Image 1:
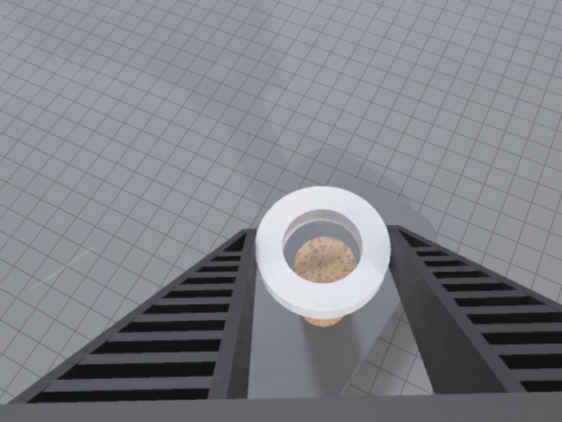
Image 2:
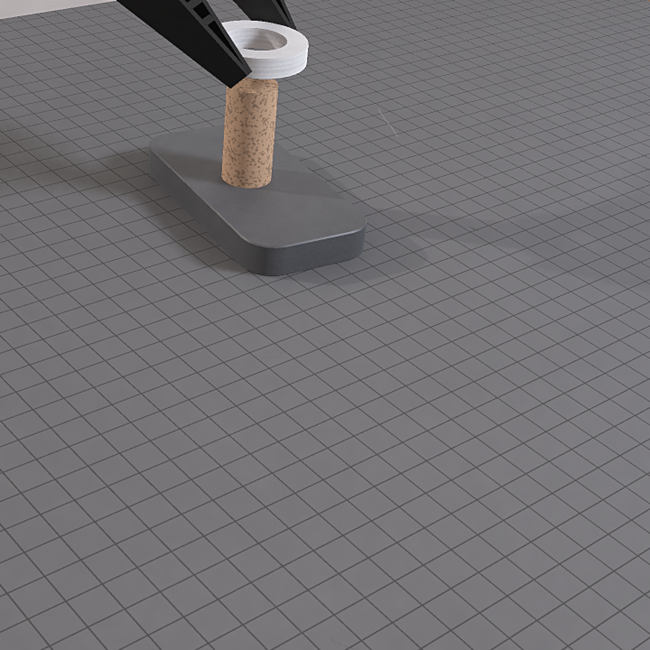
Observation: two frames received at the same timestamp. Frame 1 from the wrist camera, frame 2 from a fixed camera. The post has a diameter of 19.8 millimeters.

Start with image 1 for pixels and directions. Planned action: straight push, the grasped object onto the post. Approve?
Yes. It's lined up and straight, so guide it straight on.
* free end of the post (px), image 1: [324, 264]
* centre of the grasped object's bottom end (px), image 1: [321, 255]
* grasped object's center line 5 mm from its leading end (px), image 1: [322, 249]
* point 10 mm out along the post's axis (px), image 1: [325, 253]
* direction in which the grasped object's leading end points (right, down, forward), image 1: [0.05, 0.45, 0.89]
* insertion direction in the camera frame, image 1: [0.05, 0.45, 0.89]
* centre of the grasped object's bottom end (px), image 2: [254, 59]
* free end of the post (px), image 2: [252, 83]
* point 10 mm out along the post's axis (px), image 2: [254, 58]
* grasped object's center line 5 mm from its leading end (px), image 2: [255, 46]
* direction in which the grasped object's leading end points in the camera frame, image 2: [-0.09, 0.83, 0.54]
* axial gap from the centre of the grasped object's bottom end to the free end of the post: 9.2 mm
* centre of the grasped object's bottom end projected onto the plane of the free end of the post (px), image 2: [253, 82]
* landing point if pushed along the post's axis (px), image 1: [321, 265]

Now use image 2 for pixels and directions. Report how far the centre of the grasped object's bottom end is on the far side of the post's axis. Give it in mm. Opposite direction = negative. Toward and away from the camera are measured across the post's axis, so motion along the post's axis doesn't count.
1.2

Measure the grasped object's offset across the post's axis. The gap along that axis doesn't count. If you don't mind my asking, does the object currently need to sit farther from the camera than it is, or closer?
closer
